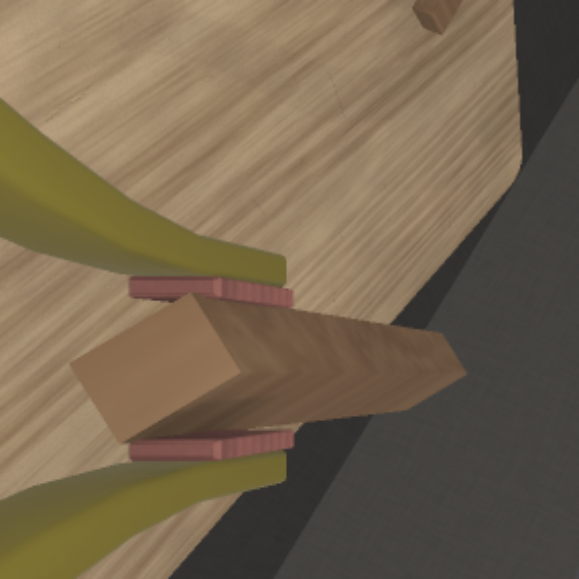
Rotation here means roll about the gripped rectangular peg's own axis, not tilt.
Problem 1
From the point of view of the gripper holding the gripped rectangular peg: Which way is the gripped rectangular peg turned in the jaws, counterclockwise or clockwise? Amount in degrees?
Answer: 31.4° counterclockwise
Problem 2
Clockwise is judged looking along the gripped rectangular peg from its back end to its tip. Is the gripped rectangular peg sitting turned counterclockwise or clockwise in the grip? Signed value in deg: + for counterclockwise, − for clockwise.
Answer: 31.4
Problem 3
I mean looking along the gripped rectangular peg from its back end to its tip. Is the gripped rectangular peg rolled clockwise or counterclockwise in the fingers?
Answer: Counterclockwise
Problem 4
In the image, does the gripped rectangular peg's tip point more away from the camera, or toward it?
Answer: Away
